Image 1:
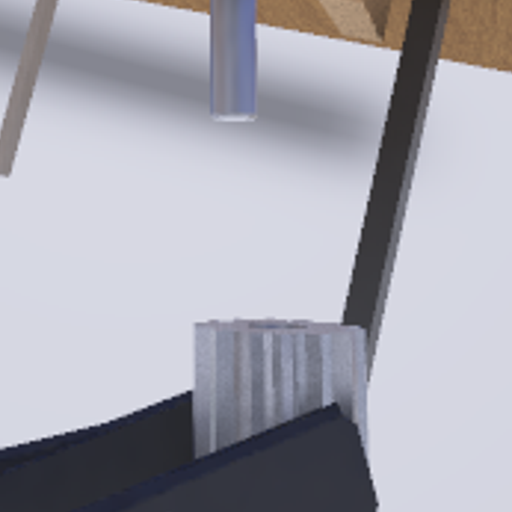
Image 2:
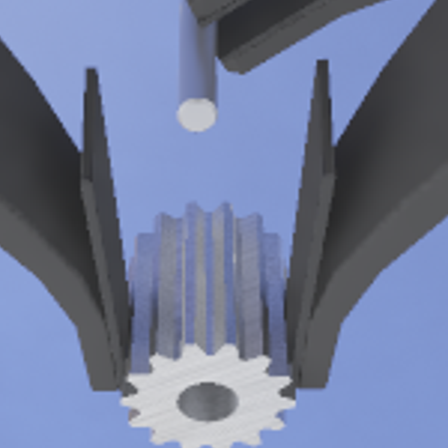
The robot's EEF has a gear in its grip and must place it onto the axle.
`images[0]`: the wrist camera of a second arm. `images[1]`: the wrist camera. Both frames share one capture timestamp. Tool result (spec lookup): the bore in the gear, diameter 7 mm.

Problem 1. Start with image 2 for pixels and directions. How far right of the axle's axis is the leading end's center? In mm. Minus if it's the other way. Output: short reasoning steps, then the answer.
Leading end at (206, 261), axle at (197, 117)
Gap along the axis ≈ 23.6 mm
Pushed straight on, it lands at (206, 145)
Its miss has a component of 8.6 px right
Scale that way ≈ 7.24 px/mm
Offset = 8.6 / 7.24 = 1.2 mm
Final answer: 1.2
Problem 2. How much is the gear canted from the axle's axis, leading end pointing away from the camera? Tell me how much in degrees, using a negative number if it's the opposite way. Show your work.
If it were straight, the gear would be seen about 43° from end-on
It's seen about 43° from end-on
Its tail end leans 43 - 43 = 0°
Final answer: 0
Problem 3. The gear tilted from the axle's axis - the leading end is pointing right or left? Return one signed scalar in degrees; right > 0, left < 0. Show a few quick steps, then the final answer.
Leading end at (206, 261)
20 mm back along its center line: (207, 381)
If it were straight, that would be at (207, 381)
The difference has a component of 0.0 px right
At about 8.78 px/mm, that's 0.0 / 8.78 = 0.0 mm
Its tail end leans asin(0.0 / 20) = 0° that way
Final answer: 0
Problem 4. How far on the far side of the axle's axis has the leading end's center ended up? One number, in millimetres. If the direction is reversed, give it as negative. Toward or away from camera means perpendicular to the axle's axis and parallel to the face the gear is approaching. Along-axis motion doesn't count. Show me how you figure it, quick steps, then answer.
Image 2: leading end at (206, 261), axle at (197, 117)
Image 1: leading end at (277, 326), axle at (234, 118)
Let g be the gap along the axis, d the offset away from image 2's camera, and s the offset to the right in image 2
s ≈ 1.2 mm
In image 2 it looks 17.5 mm out along the axis: 0.58 g + 0.82 d - 0.01 s = 17.5
In image 1 it looks 23.6 mm out along the axis: 1.0 g + 0.05 d - 0.09 s = 23.6
Solving: g = 23.5 mm, d = 4.8 mm
Final answer: 4.8
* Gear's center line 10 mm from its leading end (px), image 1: (279, 418)
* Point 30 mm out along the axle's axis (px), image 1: (236, 384)
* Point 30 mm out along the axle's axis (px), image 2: (197, 268)
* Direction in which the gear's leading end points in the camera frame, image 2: [0.05, -0.78, 0.62]
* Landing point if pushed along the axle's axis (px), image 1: (274, 120)
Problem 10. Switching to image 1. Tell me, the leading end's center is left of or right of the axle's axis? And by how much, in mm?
Right, 4.8 mm
